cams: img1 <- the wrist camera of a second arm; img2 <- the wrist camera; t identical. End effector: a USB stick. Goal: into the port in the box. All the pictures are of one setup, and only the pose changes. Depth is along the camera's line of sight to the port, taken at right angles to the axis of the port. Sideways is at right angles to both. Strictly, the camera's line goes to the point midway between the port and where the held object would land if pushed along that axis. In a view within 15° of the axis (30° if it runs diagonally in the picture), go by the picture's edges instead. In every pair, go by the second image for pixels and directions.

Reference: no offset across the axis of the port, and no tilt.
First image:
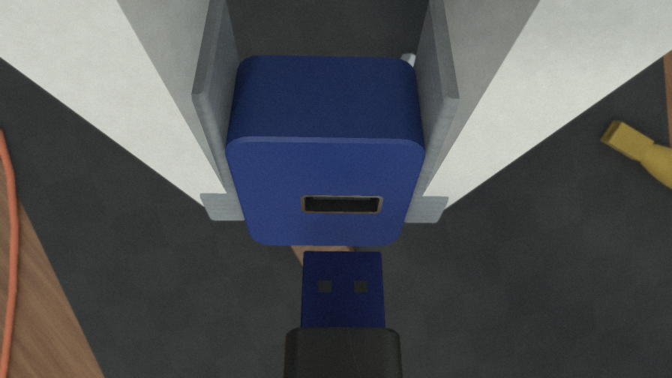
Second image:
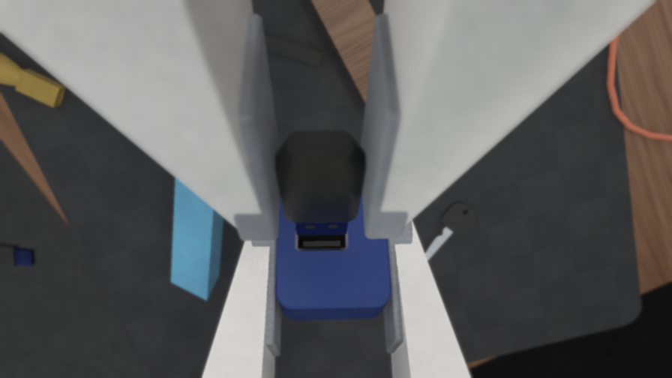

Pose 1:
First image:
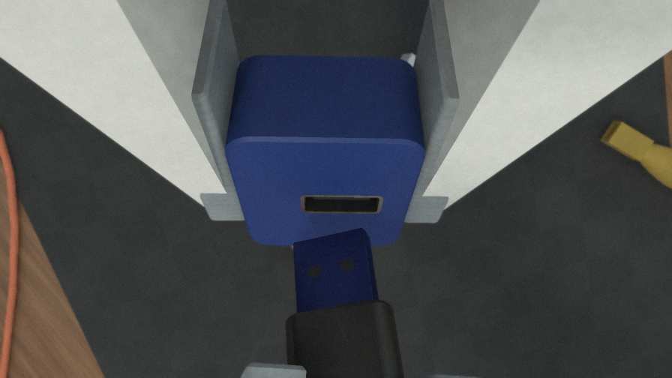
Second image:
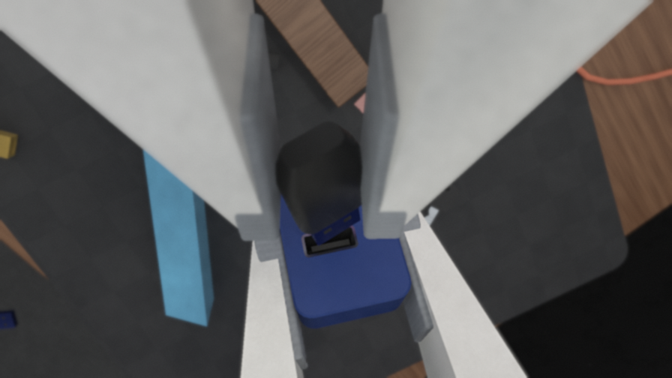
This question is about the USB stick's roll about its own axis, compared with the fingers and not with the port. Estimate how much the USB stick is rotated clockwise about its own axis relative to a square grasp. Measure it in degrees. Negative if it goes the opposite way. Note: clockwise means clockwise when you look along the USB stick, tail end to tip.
-30
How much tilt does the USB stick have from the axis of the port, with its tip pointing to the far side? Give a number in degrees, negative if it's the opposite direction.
0
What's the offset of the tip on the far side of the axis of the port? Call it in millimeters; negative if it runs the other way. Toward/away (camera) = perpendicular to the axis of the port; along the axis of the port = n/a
1.8
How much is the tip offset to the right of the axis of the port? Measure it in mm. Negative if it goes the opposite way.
1.3
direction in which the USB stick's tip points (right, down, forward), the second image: [0.10, 0.42, 0.90]

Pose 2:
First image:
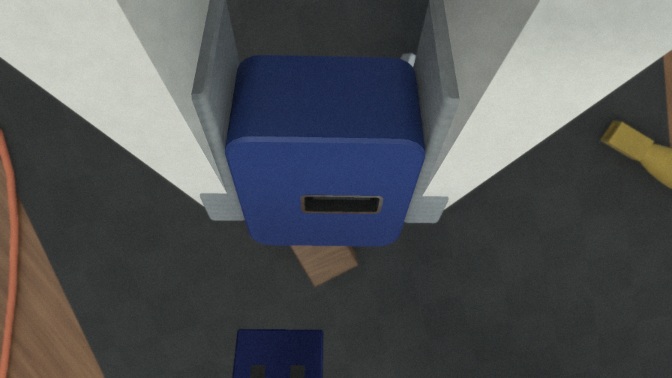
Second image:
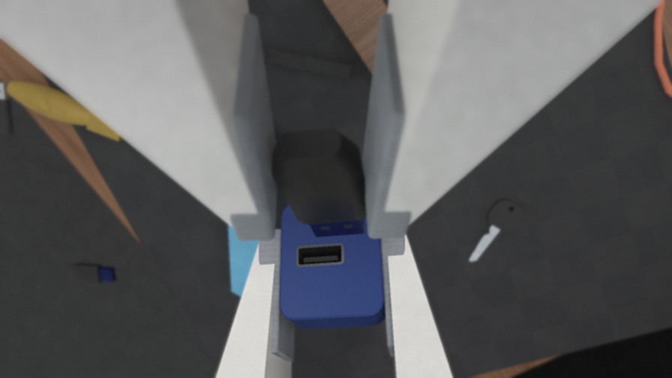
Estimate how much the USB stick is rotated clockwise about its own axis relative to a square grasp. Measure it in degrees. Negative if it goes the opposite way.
0
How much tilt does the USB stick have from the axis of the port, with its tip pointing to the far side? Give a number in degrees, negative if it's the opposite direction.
-1
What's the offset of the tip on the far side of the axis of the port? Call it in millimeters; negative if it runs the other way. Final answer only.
-3.8
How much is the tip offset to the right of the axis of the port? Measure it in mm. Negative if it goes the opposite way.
7.9
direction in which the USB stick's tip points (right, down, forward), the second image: [0.15, 0.44, 0.89]

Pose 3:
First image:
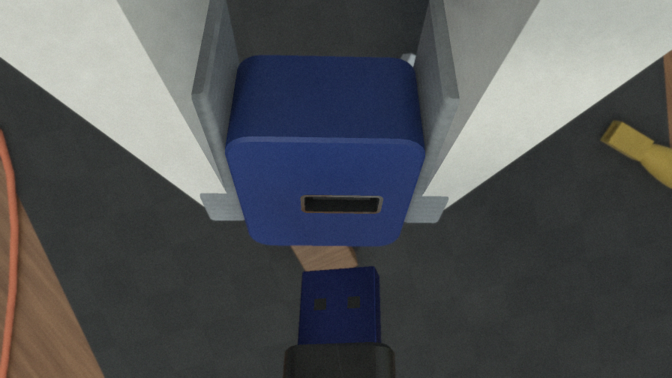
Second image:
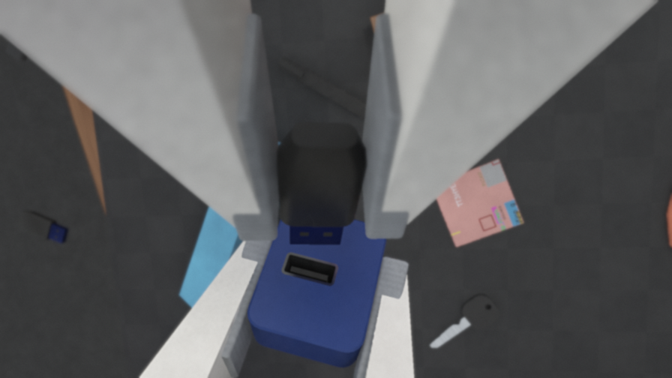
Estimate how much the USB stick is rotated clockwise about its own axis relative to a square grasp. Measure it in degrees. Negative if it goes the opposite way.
0
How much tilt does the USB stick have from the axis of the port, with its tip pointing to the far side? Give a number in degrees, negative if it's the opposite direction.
1
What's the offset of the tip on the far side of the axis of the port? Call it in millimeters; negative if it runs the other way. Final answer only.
3.7
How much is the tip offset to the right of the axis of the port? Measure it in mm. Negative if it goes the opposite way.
0.9
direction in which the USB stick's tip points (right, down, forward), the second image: [-0.08, 0.53, 0.84]

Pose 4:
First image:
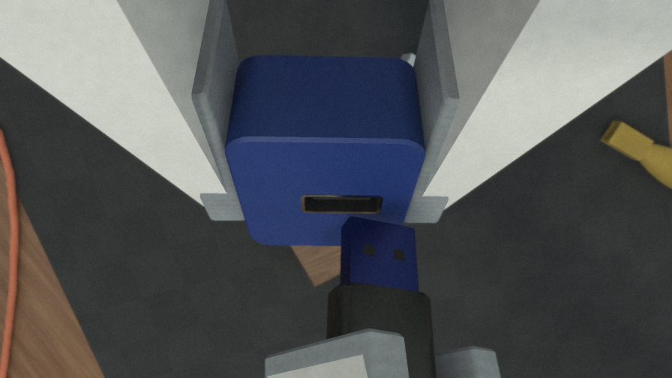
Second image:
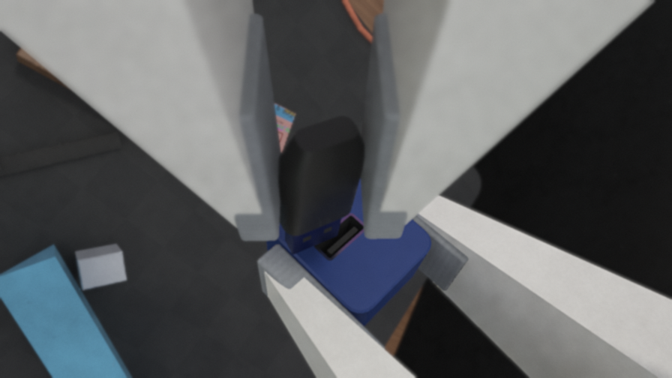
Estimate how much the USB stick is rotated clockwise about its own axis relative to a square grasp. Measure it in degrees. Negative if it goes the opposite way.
-27
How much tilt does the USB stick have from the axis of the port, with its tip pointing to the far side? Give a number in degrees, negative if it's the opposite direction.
-1
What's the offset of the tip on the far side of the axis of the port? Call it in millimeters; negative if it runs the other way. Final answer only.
-2.8
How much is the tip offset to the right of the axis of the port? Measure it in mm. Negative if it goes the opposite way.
-6.9
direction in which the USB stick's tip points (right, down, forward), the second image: [-0.11, 0.55, 0.83]
